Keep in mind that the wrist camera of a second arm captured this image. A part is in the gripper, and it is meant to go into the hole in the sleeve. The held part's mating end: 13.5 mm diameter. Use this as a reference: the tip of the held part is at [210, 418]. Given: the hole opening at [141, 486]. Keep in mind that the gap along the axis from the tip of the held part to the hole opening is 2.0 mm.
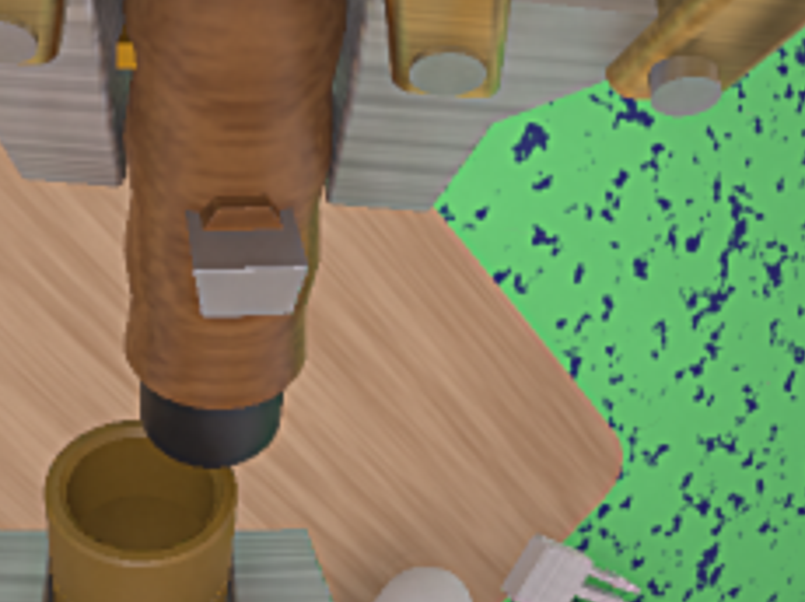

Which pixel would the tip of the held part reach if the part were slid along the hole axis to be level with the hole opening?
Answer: [209, 432]
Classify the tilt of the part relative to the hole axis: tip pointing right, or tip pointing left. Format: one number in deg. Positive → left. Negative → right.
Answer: 0.0
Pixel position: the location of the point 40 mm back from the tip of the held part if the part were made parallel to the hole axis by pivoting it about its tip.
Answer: [234, 41]
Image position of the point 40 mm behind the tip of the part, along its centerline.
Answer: [234, 41]
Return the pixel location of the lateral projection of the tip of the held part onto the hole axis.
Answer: [141, 472]
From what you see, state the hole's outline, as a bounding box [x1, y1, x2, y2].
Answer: [66, 432, 216, 545]
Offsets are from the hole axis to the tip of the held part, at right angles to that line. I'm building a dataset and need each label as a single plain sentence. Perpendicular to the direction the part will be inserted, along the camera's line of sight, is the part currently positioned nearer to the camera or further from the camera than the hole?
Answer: It is positioned further from the camera.
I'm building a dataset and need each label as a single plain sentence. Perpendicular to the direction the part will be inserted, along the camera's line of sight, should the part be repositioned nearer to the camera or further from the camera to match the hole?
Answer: It should be repositioned nearer to the camera.
